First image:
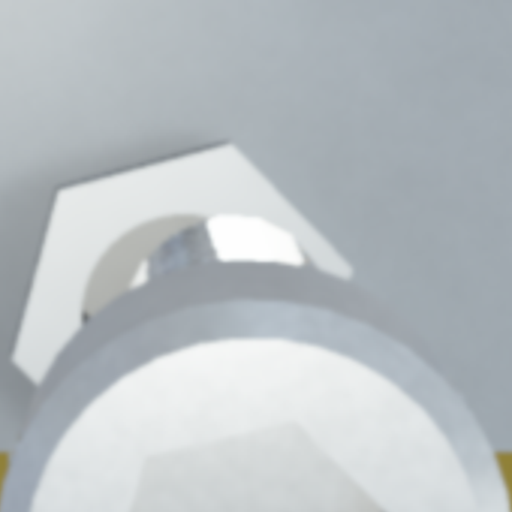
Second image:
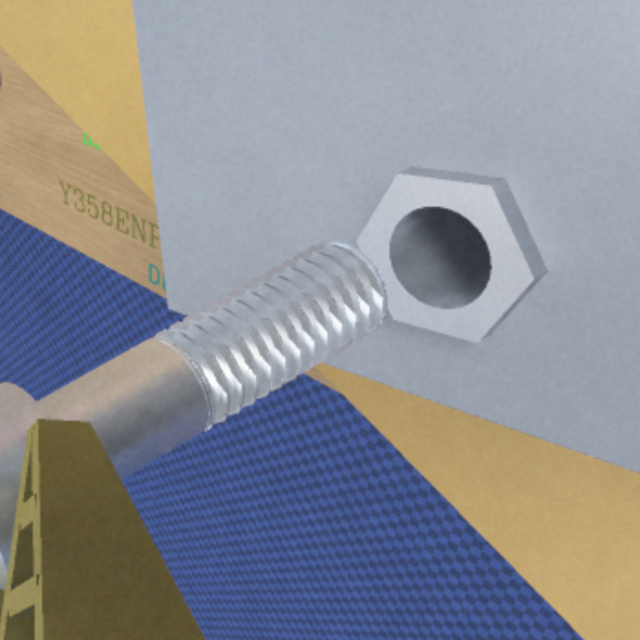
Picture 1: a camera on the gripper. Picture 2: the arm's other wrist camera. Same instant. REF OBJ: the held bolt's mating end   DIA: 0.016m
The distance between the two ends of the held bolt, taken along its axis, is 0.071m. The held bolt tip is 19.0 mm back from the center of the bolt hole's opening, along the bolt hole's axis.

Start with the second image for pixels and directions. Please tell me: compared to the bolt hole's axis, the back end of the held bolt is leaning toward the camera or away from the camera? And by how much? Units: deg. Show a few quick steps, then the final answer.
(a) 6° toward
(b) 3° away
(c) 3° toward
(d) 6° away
If it were straight, the held bolt would be seen about 46° from end-on
It's seen about 52° from end-on
Its back end leans 52 - 46 = 6° away from the camera, so its tip points toward the camera
Answer: d
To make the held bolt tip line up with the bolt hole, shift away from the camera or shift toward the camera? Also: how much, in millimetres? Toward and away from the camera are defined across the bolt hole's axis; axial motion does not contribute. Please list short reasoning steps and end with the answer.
Tip at (347, 286), bolt hole at (437, 258)
Gap along the axis ≈ 19.0 mm
Pushed straight in, it lands at (432, 238)
Its miss has a component of 7.0 px toward the camera
Scale that way ≈ 5.58 px/mm
Offset = 7.0 / 5.58 = 1.3 mm
Answer: away, 1.3 mm
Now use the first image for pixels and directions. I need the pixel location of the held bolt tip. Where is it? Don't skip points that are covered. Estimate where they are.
(228, 316)
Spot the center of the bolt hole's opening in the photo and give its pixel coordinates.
(181, 314)
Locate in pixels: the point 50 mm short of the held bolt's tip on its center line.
(242, 464)
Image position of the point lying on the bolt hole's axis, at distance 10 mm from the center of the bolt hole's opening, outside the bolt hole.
(194, 335)
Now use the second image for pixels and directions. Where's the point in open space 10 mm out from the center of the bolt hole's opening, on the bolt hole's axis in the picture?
(393, 283)
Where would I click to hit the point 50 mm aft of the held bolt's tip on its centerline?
(73, 443)
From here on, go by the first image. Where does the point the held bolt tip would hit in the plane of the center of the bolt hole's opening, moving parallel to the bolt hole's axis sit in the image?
(201, 279)
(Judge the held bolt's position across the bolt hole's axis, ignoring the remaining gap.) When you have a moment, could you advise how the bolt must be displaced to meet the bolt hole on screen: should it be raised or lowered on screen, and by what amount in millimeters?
Lowered, 3.0 mm
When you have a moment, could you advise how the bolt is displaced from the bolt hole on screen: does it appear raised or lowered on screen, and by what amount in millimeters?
Raised, 3.0 mm
